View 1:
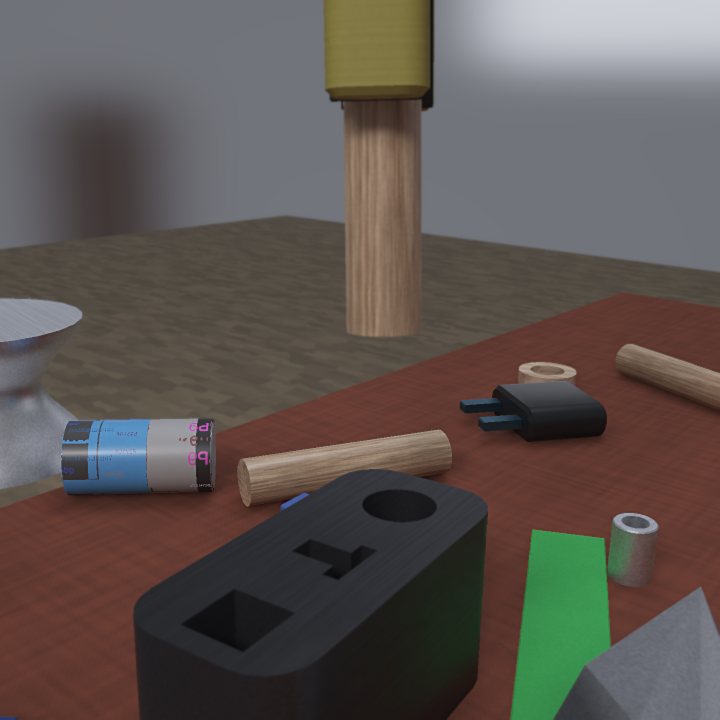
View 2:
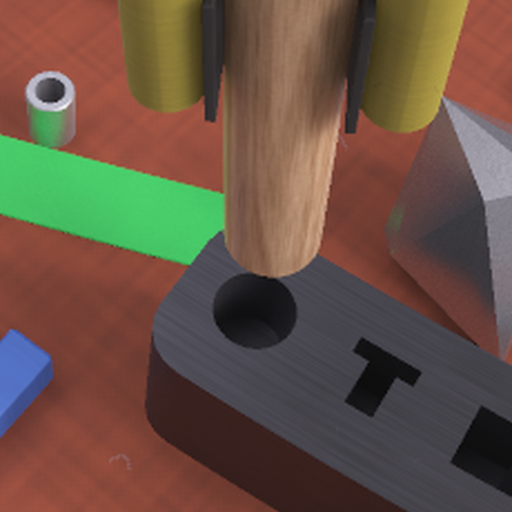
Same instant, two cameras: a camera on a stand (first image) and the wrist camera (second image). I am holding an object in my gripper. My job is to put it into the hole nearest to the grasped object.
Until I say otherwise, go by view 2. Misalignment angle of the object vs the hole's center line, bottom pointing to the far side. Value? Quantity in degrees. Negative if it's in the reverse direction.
3
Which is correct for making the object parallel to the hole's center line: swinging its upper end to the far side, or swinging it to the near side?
far side
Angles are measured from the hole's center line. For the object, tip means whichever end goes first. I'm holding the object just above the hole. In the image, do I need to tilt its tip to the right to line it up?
No
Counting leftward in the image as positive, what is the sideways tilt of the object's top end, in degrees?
5°
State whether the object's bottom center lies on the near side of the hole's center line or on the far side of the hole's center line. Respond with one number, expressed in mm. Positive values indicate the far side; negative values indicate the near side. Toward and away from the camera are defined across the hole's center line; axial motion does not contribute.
-5.0
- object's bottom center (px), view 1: (383, 330)
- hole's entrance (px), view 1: (399, 505)
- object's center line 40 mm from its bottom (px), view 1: (382, 144)
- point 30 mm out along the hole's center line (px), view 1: (403, 381)
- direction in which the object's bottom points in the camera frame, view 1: [0.01, 0.98, 0.18]
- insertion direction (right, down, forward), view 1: [-0.02, 0.96, 0.28]
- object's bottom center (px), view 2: (272, 233)
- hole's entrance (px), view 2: (255, 310)
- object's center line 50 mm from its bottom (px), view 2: (286, 58)
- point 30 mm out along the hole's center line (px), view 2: (275, 240)
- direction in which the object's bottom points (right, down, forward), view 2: [-0.03, 0.62, 0.79]
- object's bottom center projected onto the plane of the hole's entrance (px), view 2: (245, 330)
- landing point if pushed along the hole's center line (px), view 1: (379, 500)
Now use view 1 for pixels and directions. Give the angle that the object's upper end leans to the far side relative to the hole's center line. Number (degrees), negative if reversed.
6
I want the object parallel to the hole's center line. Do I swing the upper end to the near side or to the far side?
near side
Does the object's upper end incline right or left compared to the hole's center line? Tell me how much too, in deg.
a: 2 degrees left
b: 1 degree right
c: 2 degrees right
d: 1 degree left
a
